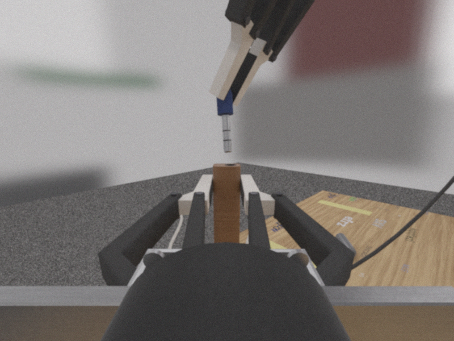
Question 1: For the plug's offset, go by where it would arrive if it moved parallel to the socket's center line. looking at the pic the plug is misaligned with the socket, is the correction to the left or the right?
to the right

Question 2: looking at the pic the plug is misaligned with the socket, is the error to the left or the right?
to the left

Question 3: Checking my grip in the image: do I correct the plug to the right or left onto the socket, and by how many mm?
Right, 2 mm

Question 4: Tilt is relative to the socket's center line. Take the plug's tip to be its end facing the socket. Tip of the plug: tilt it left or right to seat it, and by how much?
Left by 4°

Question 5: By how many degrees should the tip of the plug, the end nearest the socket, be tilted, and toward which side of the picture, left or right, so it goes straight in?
4° to the left
